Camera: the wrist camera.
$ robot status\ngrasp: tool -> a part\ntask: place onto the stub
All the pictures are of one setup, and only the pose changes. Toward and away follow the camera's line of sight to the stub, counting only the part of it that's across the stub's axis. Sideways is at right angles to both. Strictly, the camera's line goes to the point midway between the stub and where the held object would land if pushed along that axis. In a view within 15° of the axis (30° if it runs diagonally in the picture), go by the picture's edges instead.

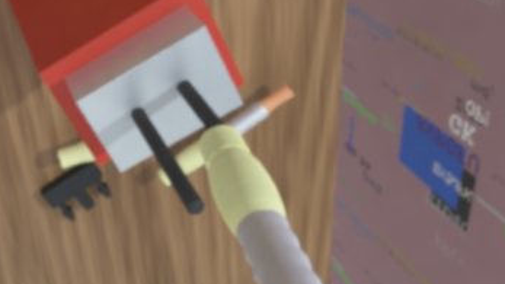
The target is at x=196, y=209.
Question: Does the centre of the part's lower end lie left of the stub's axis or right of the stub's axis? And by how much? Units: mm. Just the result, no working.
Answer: Right, 15.8 mm
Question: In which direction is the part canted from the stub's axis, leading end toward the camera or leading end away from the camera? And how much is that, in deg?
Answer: Away, 5°
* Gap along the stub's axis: 10.3 mm

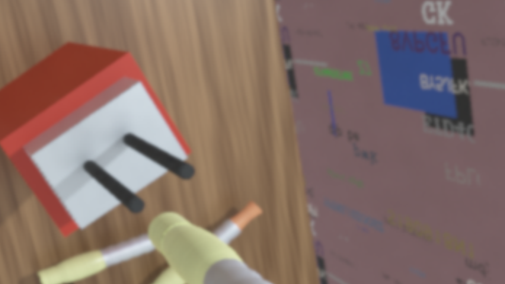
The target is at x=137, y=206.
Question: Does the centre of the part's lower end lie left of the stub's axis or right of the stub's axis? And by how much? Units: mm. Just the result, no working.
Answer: 0.0 mm
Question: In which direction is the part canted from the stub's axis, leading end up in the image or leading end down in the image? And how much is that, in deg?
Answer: 0°
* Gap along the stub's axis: 28.2 mm

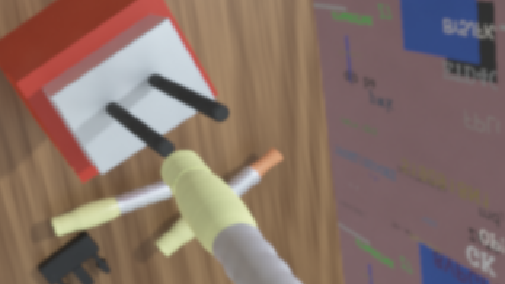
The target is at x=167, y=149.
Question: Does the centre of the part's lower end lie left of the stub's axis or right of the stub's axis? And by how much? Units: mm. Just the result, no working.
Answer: Left, 3.2 mm
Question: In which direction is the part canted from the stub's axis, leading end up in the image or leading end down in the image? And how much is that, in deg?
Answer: Up, 10°
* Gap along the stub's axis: 20.8 mm

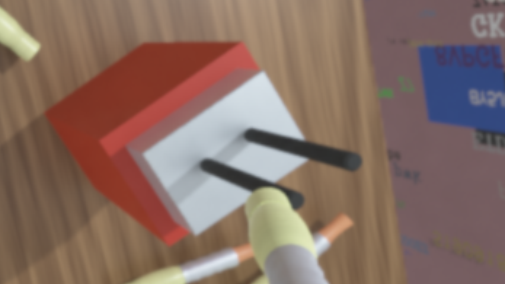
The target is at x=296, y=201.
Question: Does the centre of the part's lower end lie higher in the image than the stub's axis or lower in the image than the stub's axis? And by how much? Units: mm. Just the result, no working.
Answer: Lower, 4.7 mm
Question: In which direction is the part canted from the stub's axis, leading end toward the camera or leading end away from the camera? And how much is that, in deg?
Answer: Away, 14°
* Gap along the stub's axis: 2.0 mm

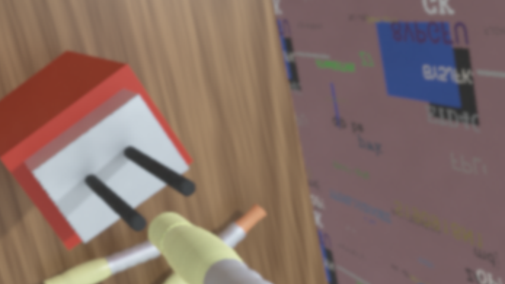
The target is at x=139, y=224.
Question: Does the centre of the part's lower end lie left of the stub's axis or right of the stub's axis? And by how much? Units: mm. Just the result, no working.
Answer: Left, 0.4 mm
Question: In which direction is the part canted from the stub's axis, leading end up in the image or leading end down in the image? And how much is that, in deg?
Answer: 0°
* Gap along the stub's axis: 26.5 mm

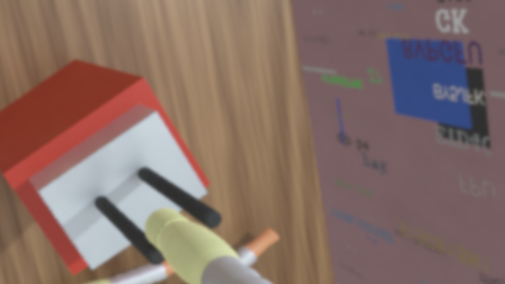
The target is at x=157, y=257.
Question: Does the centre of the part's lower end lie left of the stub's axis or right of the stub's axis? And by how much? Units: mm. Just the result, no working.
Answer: Right, 0.3 mm
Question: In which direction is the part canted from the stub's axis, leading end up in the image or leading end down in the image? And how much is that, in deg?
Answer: Up, 1°
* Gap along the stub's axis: 2.2 mm

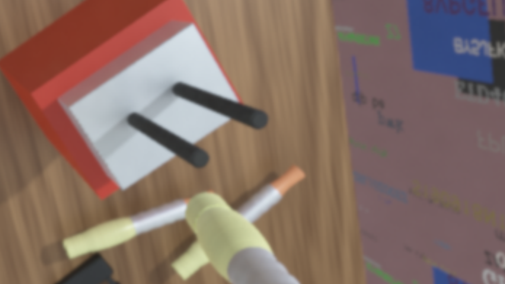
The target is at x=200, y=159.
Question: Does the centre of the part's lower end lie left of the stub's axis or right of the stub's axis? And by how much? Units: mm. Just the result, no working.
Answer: Right, 2.0 mm
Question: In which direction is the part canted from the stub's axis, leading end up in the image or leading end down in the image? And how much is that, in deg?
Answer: Up, 2°
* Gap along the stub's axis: 1.2 mm

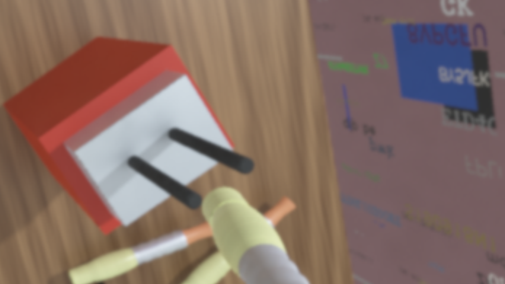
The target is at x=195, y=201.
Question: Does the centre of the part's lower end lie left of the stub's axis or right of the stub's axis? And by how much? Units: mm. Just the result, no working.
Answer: Left, 1.1 mm
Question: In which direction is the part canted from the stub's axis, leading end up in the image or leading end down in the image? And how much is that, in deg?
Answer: Up, 6°
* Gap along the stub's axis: 22.4 mm
